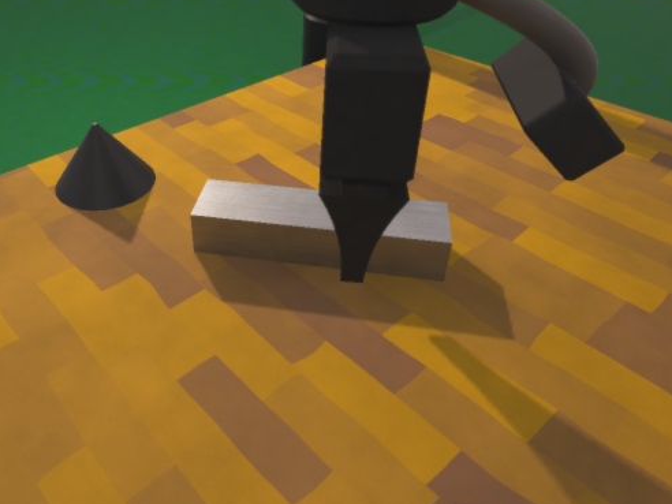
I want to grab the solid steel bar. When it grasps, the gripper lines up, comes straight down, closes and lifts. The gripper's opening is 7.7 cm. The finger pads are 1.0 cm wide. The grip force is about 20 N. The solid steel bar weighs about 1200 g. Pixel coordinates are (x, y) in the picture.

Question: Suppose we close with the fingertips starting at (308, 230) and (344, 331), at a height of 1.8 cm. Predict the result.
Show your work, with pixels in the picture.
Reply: Way in: a finger hits the solid steel bar at (300, 218).
Answer: A finger hits the solid steel bar on the way in.
